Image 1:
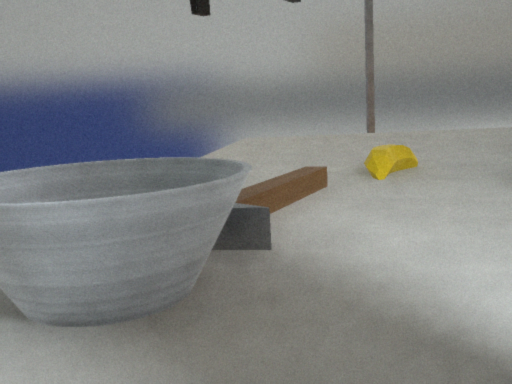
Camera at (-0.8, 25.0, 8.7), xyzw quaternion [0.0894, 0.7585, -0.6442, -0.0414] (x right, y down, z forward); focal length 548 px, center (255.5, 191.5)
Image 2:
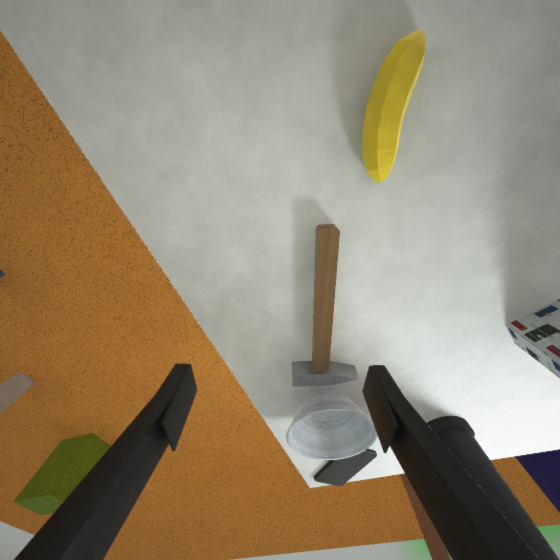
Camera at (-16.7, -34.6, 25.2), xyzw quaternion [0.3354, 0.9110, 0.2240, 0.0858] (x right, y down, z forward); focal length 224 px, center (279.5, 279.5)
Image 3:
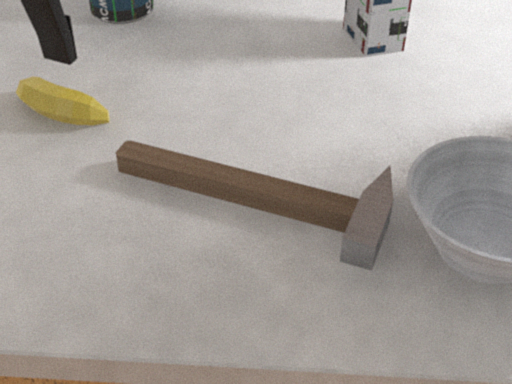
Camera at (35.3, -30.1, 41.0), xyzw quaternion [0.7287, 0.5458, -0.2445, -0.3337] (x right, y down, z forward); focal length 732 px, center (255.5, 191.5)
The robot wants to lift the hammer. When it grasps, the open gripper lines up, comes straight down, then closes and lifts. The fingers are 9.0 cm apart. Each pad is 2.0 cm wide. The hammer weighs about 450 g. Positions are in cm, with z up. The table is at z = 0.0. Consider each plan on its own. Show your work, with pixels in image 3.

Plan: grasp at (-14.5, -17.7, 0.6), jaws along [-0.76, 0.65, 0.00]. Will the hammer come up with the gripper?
Open fingertips: (203, 185) and (247, 128)
Their height above the table: 0.6 cm
Way in: a finger hits the hammer at (212, 177).
Answer: No.

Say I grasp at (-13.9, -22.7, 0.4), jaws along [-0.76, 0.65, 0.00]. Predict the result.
Open fingertips: (145, 201) and (196, 142)
Their height above the table: 0.4 cm
Way in: clear.
The fingers overlap it by 1.5 cm from their tips.
Width at the pads: 2.2 cm
Once gripped, the pads press on it head-on.
Weight: about 450 g
Center of mass: (352, 216), 16.4 cm horizontally from the middle of where it's gripped
That's more twist than the pads can resist.
Answer: It swings in the fingers, since they grip too far from its center of mass.
